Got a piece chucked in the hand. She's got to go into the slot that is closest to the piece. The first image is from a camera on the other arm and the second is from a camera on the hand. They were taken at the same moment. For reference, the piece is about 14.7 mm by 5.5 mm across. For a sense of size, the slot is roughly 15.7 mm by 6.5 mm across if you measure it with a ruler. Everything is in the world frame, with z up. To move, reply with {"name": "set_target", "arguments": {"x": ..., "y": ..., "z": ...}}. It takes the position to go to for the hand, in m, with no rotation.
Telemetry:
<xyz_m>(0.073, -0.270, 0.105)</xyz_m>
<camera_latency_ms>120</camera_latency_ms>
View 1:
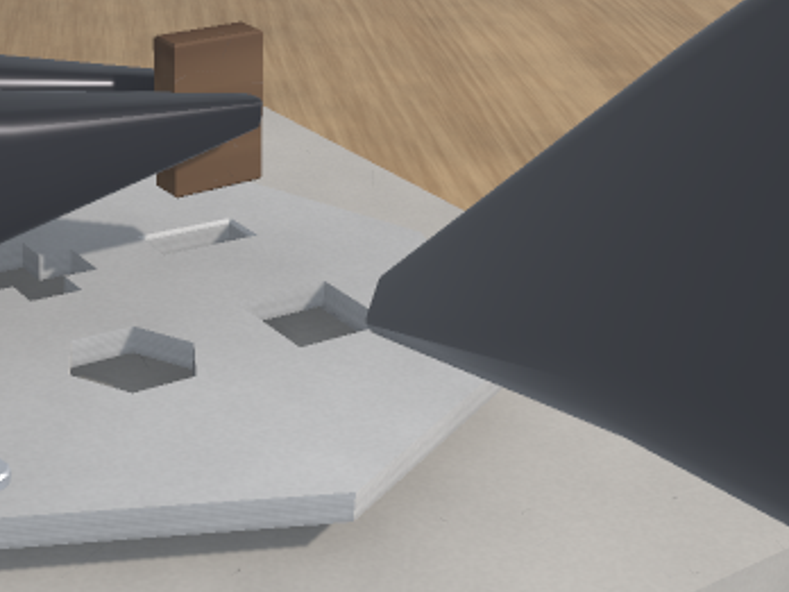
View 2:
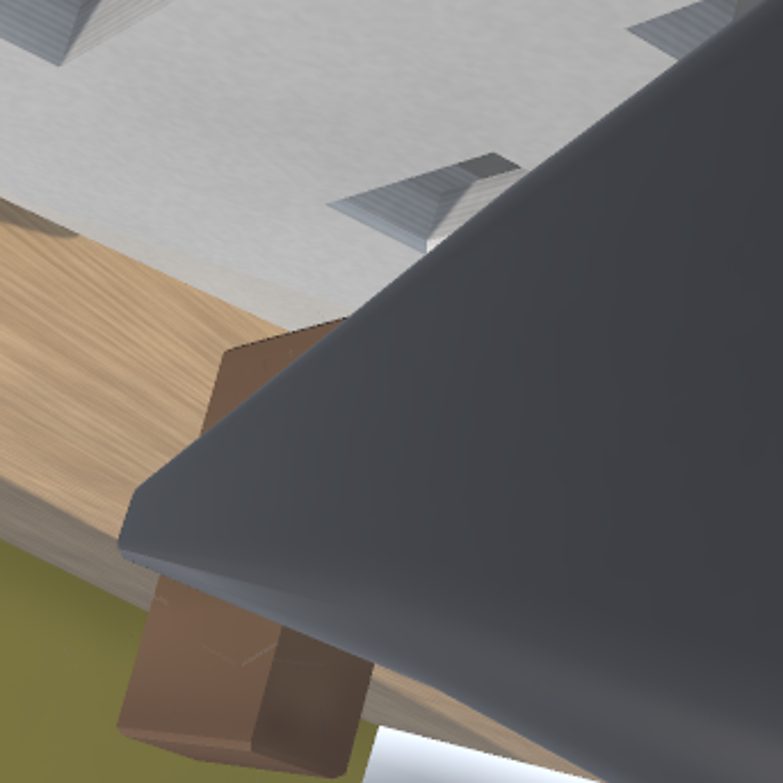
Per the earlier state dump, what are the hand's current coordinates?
(0.073, -0.270, 0.105)

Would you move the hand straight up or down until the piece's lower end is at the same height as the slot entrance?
{"name": "set_target", "arguments": {"x": 0.073, "y": -0.270, "z": 0.094}}
